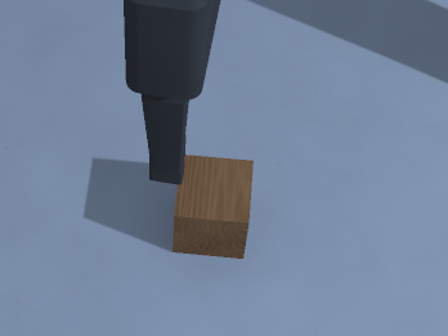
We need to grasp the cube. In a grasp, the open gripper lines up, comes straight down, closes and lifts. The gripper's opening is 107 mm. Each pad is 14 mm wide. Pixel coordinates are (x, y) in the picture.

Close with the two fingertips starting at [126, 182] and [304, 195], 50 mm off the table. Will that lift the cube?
No
